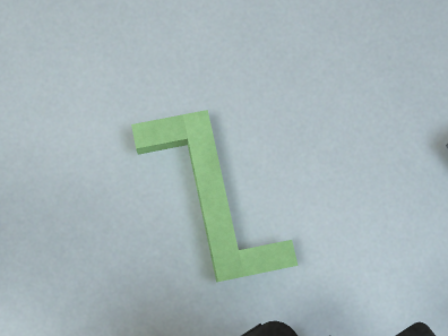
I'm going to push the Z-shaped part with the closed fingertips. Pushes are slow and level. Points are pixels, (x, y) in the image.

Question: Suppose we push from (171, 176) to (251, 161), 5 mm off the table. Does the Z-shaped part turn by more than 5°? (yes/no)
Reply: yes
